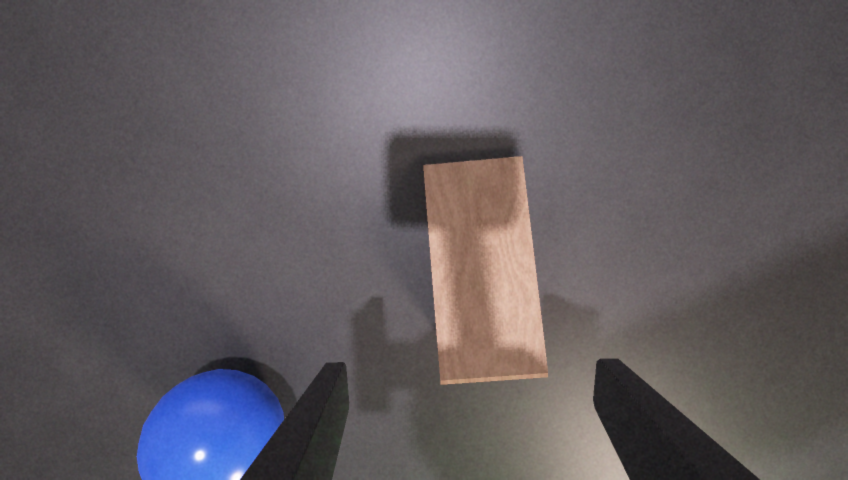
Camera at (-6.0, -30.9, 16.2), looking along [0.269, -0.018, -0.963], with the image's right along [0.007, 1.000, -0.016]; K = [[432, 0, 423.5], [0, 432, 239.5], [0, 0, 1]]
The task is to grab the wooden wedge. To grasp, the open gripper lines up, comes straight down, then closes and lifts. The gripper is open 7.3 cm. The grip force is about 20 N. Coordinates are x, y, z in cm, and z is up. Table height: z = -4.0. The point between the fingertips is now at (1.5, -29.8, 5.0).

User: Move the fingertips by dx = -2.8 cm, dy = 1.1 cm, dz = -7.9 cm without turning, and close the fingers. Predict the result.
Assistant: It's held firmly, and lifts cleanly.

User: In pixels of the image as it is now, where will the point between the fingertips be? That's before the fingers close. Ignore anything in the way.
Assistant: (480, 227)

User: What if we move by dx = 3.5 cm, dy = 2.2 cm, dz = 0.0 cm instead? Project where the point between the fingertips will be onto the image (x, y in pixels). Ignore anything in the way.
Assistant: (538, 479)

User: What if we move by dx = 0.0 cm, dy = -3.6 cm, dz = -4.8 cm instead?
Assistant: (369, 312)
